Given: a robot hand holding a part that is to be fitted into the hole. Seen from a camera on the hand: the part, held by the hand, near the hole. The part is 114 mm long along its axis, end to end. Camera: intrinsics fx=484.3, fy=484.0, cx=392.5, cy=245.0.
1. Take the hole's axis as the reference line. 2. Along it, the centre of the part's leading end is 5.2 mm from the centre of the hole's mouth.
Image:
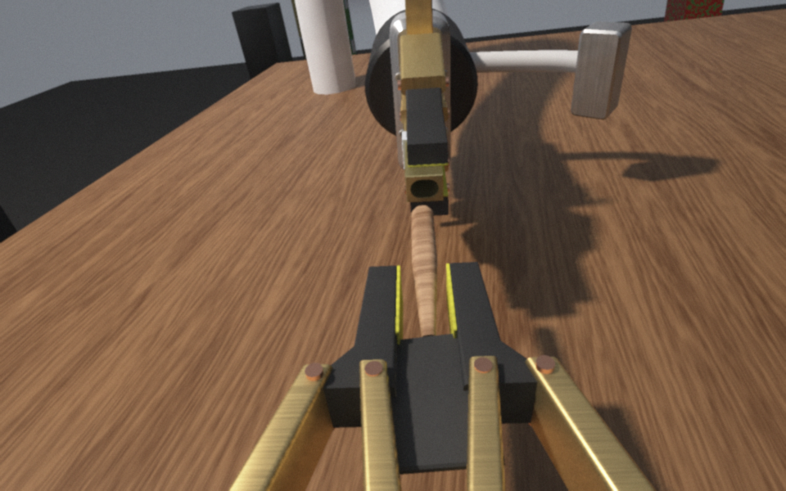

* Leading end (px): (421, 209)
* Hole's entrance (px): (424, 188)
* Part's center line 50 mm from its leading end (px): (425, 285)
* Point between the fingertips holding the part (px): (424, 283)
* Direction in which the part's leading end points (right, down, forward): [0.02, -0.56, 0.83]
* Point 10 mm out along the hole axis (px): (425, 200)
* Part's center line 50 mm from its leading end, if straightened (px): (425, 285)
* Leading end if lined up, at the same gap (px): (424, 194)
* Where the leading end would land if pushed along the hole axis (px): (421, 203)
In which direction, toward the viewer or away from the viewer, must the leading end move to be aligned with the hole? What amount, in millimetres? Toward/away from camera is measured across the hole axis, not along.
Toward, 7 mm
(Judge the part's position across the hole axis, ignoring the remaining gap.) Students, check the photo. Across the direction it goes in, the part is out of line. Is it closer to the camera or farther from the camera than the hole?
Farther
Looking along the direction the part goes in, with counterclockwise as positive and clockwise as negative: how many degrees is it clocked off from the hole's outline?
6°
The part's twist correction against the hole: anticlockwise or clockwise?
The twist correction is clockwise.
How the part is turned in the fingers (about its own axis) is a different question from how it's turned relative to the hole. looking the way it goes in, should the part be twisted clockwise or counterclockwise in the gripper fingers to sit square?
clockwise
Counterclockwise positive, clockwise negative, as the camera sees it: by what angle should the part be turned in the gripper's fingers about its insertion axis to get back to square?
-6°
